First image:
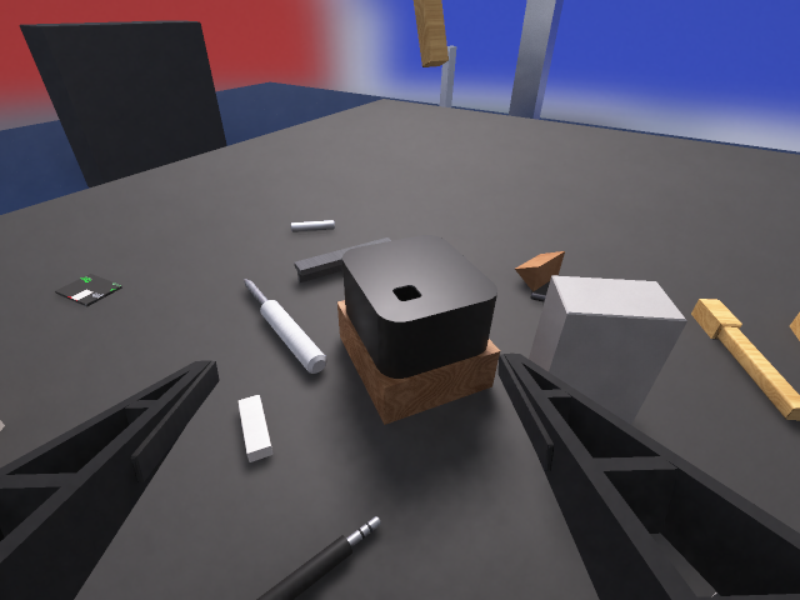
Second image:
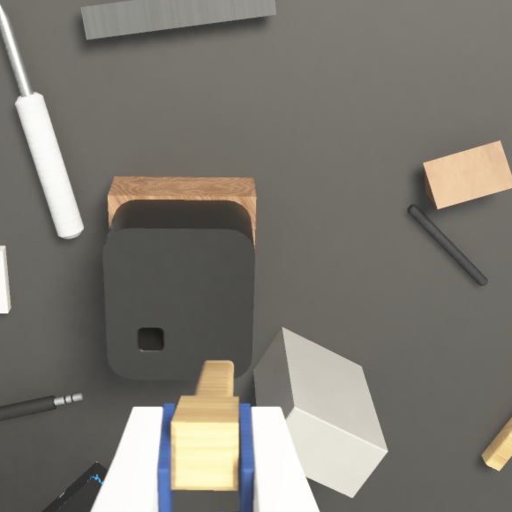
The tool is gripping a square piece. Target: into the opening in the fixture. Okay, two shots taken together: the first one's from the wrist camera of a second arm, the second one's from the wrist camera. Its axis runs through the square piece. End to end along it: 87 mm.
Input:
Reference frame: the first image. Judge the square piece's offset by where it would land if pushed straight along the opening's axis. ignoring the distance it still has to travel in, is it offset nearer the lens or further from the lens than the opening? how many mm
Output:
further from the lens, 43 mm
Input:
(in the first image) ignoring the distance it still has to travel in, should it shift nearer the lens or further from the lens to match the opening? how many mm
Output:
nearer the lens, 43 mm
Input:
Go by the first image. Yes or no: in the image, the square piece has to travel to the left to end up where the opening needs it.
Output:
Yes
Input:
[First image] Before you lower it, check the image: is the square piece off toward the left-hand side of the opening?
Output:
No
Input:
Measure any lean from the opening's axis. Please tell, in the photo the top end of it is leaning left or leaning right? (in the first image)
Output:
left
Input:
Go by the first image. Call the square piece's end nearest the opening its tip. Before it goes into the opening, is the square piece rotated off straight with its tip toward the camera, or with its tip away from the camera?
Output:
It's rotated with its tip toward the camera.
